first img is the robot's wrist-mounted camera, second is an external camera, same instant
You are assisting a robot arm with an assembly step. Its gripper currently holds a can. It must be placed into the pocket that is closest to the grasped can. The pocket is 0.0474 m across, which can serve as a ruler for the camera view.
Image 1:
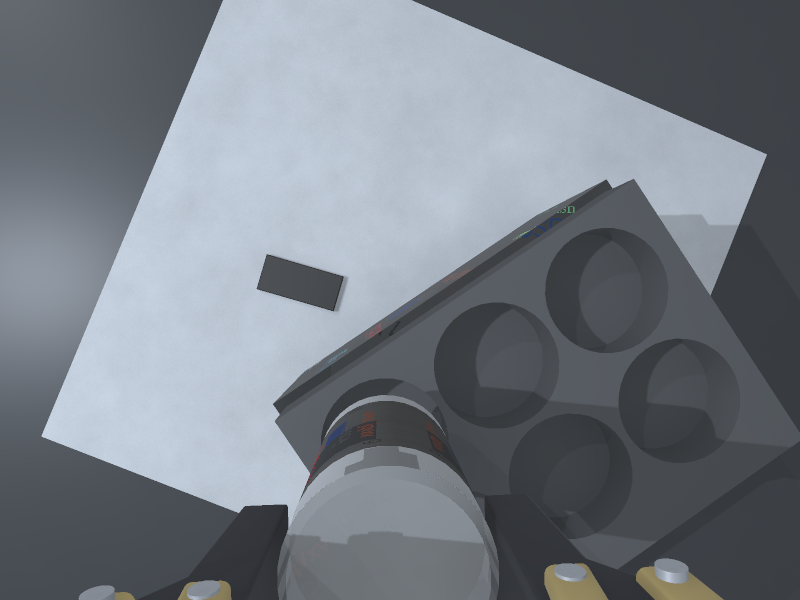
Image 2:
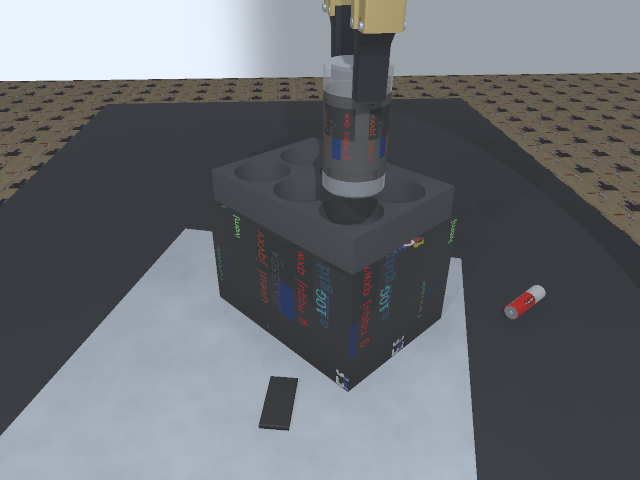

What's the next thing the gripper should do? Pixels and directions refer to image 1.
It's lined up and straight, so push it straight in.
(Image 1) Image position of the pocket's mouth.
(385, 441)
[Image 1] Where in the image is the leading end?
(385, 457)
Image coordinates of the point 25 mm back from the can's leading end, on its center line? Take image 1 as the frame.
(386, 481)
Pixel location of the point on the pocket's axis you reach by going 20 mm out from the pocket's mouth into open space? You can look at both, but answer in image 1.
(386, 456)
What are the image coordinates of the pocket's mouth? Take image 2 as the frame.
(351, 210)
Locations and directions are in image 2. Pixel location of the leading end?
(353, 185)
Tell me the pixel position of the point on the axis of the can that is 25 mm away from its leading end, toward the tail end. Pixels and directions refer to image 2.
(354, 152)
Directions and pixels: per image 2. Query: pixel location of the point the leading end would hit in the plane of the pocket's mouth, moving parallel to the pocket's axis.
(352, 210)
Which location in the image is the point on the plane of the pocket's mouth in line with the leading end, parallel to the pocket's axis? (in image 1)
(384, 443)
